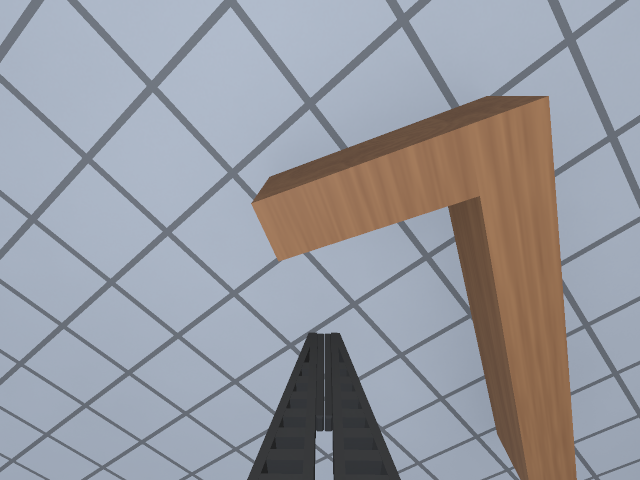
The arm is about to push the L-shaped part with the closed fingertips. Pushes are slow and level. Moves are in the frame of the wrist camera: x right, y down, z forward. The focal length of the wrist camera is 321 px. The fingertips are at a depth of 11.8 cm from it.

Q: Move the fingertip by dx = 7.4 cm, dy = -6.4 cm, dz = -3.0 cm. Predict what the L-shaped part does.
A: It slides, and turns clockwise by about 25° (seen from above).

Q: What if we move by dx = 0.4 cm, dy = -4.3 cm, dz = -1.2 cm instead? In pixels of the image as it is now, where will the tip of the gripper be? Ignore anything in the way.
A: [335, 220]

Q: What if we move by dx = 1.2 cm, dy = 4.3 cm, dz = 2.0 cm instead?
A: [350, 424]
